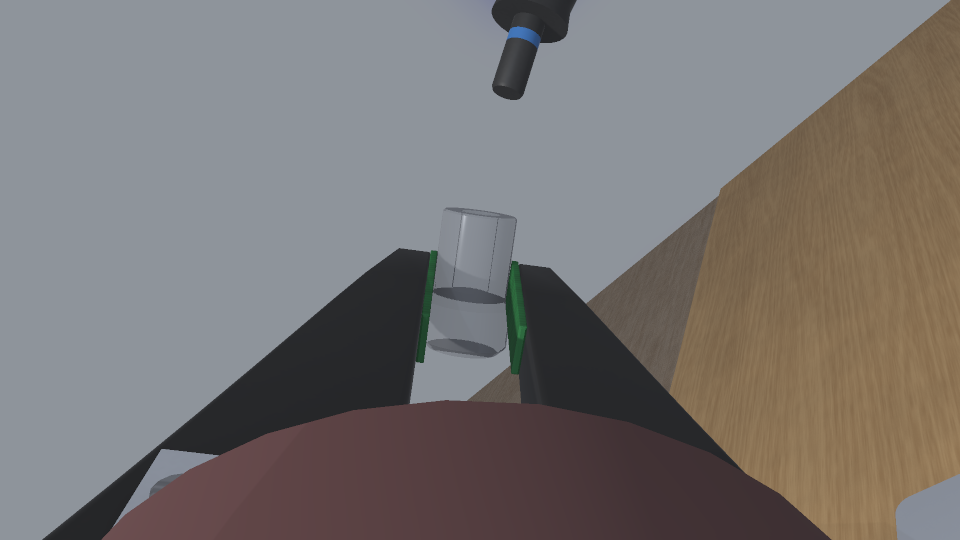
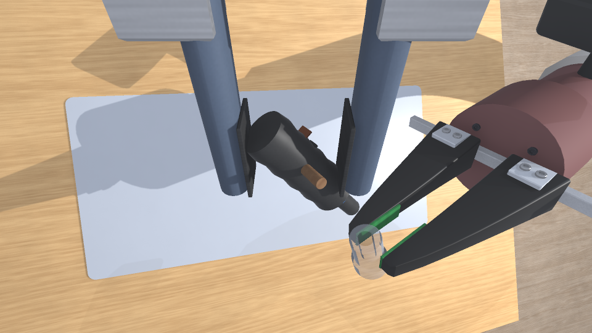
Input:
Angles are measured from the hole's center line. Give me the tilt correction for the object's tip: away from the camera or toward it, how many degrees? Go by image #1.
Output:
Away from the camera, 20°
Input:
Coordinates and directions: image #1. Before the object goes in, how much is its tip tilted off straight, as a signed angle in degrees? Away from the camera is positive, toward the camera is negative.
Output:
-20°
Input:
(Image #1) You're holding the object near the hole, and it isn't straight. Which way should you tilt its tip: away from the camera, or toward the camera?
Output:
away
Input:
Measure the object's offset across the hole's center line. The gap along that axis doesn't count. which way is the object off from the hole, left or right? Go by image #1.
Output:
right
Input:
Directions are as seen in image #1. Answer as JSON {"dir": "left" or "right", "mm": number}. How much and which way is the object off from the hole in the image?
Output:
{"dir": "right", "mm": 2}
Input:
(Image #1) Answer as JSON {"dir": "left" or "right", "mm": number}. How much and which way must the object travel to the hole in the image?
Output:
{"dir": "left", "mm": 2}
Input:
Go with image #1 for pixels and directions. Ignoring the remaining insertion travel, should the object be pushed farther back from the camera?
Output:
No.
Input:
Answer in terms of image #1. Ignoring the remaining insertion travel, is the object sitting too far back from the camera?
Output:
Yes.
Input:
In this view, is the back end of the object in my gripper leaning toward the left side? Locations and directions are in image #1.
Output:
No
